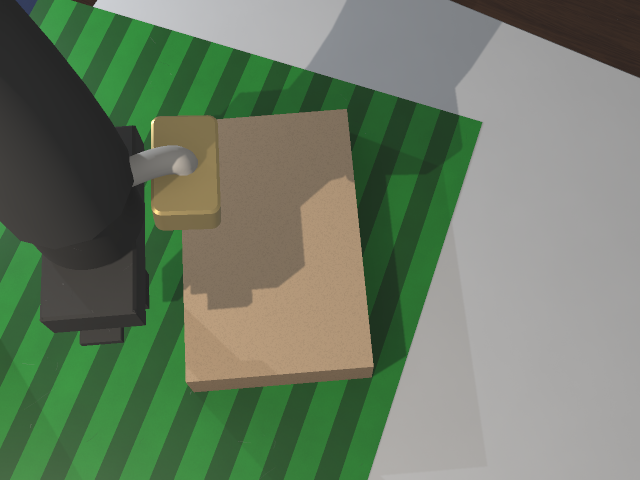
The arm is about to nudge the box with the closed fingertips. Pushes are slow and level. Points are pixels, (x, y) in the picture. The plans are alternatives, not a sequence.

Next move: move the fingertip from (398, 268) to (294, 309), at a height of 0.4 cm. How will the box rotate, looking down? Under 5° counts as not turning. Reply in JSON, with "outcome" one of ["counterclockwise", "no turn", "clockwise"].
{"outcome": "clockwise"}

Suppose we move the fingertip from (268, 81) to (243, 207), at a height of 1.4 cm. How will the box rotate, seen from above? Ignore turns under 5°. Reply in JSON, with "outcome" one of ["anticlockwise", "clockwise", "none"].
{"outcome": "anticlockwise"}

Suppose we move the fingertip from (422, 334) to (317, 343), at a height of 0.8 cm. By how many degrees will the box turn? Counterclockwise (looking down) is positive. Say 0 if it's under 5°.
-15

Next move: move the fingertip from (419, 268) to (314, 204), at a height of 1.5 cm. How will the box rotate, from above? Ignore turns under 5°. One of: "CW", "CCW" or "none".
CCW

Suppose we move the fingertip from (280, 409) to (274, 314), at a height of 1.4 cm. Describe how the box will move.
It slides along with almost no turn.

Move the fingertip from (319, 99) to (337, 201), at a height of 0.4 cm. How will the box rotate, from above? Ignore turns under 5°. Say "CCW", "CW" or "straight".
CW

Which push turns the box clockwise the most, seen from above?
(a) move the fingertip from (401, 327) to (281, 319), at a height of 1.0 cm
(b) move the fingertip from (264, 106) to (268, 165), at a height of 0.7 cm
(a)

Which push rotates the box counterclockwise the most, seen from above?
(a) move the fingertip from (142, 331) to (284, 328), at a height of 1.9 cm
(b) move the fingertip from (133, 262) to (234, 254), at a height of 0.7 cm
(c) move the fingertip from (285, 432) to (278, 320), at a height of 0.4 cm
(a)
